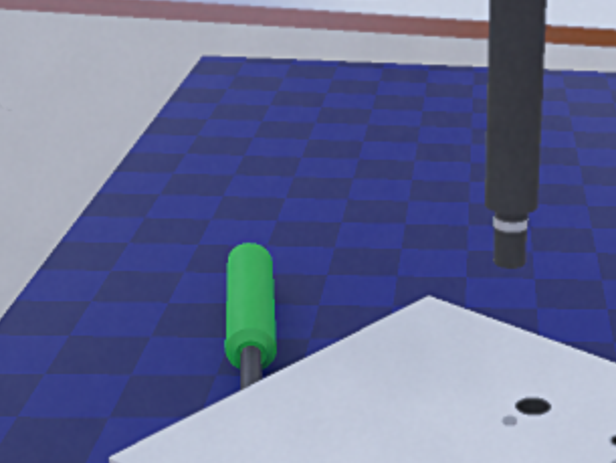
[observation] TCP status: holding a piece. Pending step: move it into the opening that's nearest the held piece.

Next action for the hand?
Shift the piece 3.6 mm right and 2.9 mm toward the camera. Then slide it straight in.
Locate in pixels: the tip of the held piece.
[509, 262]
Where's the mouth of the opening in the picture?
[533, 406]
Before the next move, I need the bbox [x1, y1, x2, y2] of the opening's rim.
[516, 398, 549, 414]
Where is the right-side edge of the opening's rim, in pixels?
[549, 406]
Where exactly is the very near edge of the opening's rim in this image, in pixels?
[533, 414]
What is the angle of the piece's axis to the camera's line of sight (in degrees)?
67 degrees
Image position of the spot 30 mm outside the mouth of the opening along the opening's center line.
[539, 197]
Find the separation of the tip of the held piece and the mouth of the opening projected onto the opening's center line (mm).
19.9 mm
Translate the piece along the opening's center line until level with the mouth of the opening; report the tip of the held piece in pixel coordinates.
[507, 394]
